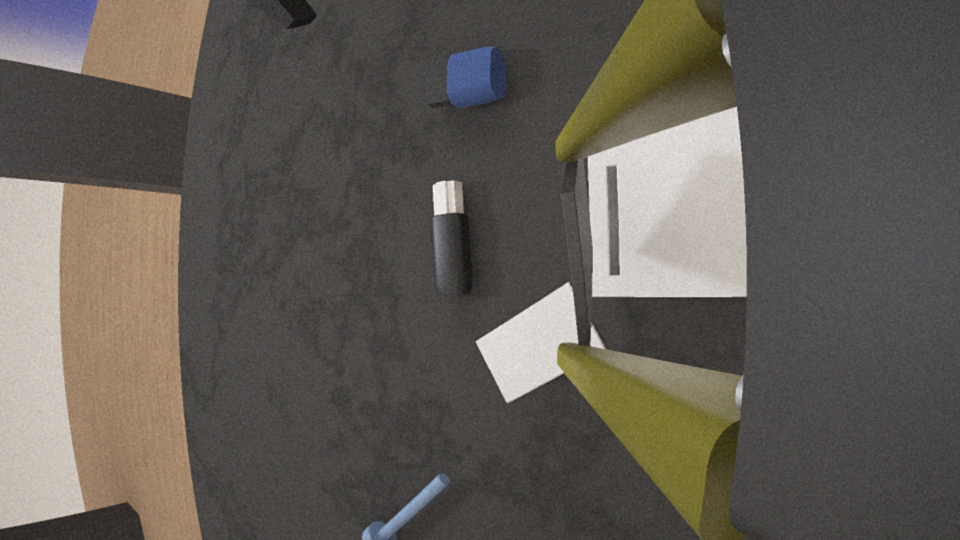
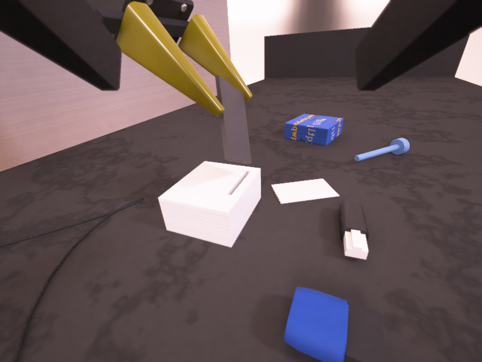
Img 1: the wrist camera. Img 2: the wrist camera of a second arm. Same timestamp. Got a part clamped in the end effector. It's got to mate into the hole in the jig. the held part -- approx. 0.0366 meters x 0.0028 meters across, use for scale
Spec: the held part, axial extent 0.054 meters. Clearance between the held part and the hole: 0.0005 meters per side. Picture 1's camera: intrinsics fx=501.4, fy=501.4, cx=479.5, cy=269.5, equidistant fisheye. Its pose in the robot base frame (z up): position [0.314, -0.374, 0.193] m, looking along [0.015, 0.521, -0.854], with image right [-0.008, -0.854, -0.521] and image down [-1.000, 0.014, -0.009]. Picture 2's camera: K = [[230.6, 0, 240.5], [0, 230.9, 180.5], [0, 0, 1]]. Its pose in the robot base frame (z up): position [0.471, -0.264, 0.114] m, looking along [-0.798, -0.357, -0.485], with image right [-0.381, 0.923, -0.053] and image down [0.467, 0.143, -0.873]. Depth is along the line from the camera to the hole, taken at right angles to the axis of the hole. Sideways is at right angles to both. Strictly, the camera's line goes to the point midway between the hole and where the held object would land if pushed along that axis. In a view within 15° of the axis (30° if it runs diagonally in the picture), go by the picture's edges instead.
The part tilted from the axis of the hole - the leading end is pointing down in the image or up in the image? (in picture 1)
Up
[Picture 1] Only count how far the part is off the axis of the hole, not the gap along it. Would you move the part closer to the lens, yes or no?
Yes
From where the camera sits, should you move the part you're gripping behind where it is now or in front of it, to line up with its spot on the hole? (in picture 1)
In front
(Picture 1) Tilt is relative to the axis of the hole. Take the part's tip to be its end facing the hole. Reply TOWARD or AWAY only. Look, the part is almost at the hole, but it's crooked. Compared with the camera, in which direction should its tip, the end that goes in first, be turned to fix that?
TOWARD
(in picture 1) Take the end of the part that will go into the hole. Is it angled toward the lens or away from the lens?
Away from the lens
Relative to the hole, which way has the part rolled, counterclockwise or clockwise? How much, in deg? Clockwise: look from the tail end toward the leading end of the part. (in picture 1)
0°
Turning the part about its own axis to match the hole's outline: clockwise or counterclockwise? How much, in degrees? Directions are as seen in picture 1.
0°
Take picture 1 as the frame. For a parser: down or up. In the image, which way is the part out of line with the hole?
up
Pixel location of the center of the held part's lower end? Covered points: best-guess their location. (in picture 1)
(582, 195)
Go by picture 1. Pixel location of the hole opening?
(613, 219)
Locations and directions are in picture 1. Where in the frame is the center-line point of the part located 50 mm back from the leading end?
(578, 268)
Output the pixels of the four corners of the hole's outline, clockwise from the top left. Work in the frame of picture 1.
(606, 166), (616, 165), (619, 275), (609, 275)
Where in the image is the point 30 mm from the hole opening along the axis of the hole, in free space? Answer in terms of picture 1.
(583, 209)
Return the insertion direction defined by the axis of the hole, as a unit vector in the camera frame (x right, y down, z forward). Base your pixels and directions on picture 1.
[0.52, 0.01, 0.85]
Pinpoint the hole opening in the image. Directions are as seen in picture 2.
(239, 181)
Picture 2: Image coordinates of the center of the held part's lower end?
(239, 161)
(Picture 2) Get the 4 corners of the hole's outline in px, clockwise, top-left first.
(246, 170), (250, 171), (231, 194), (226, 193)
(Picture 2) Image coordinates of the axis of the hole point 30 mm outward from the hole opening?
(236, 143)
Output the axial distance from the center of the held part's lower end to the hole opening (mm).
19.1 mm
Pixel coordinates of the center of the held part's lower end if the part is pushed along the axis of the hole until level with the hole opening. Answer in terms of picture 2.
(241, 186)
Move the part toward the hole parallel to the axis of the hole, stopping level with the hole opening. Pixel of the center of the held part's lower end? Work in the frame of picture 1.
(601, 203)
